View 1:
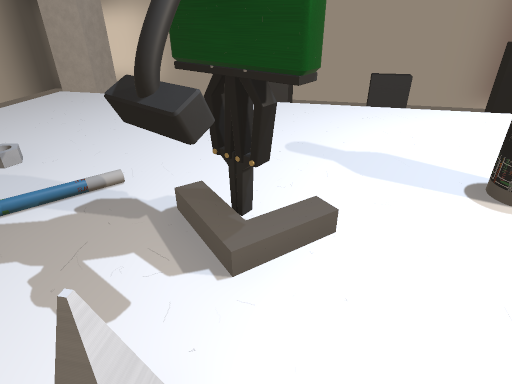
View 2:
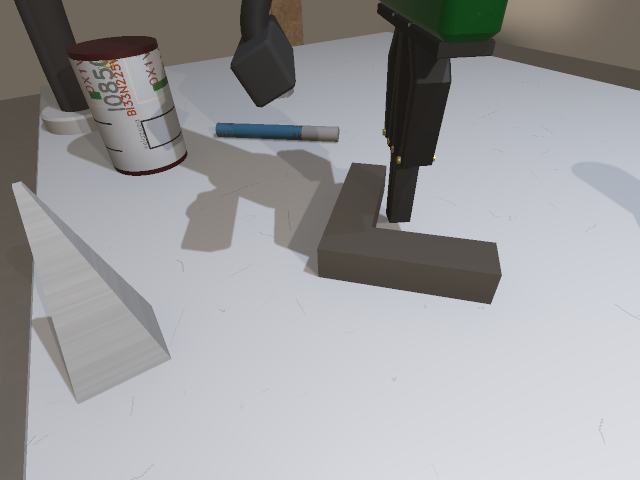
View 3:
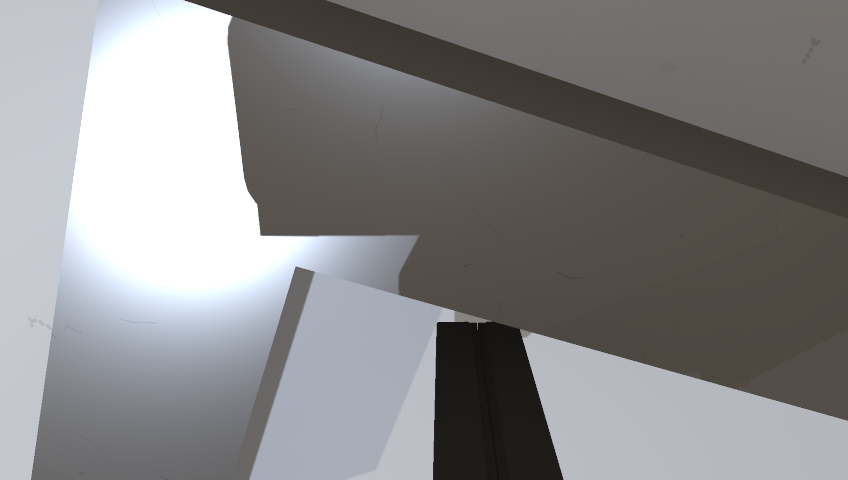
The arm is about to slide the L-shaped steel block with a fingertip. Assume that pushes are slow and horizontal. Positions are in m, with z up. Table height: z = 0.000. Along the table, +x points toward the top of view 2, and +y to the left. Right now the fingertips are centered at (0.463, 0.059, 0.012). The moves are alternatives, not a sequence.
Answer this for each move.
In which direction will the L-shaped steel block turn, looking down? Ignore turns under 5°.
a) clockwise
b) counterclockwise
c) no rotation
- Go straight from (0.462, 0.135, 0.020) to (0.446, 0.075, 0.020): c
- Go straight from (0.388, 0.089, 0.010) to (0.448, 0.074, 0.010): c
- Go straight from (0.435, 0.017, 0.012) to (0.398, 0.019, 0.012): a
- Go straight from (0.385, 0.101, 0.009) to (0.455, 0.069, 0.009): c
